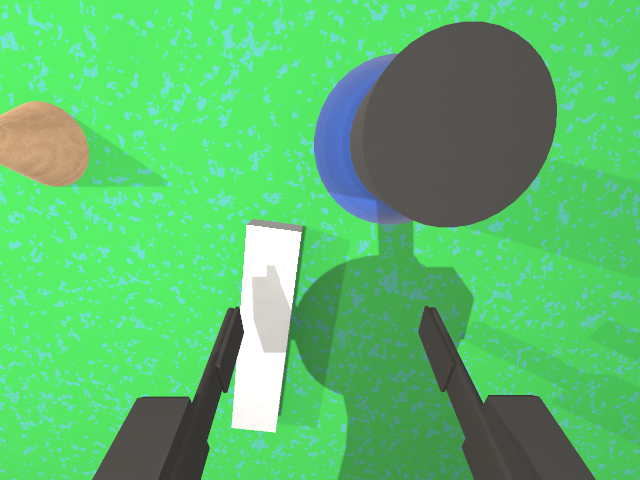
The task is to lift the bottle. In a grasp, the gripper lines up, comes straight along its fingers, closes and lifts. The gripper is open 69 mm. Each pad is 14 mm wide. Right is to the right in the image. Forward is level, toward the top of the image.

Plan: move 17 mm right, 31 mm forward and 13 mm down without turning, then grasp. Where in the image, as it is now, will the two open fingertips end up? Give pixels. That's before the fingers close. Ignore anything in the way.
(287, 233) and (458, 233)

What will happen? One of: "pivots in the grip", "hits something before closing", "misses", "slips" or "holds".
misses

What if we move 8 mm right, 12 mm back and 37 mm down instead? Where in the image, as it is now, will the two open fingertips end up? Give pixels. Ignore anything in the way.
(277, 301) and (409, 301)

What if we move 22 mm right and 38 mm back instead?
(302, 398) and (465, 398)

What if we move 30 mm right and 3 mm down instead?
(321, 314) and (494, 313)

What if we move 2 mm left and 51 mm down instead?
(262, 269) and (385, 269)
